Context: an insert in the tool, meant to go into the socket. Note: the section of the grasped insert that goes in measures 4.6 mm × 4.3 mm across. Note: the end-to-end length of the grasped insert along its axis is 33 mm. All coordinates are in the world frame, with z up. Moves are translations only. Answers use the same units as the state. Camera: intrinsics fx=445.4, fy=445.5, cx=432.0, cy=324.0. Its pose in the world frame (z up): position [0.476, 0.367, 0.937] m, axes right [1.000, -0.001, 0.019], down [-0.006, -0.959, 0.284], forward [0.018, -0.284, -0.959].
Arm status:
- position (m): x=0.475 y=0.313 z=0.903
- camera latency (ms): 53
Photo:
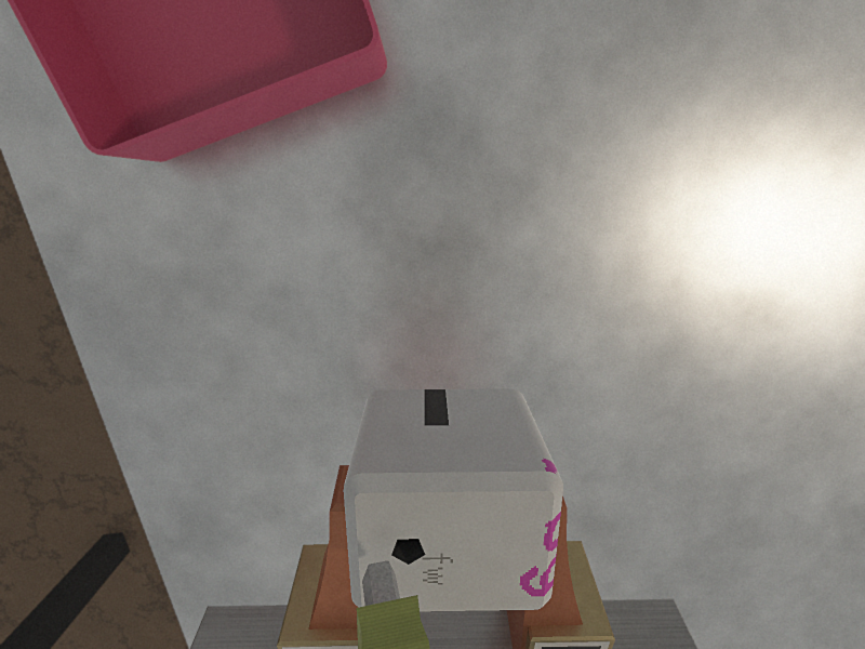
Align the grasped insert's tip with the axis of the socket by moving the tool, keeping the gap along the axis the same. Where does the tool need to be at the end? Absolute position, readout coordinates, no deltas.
x=0.479 y=0.313 z=0.903
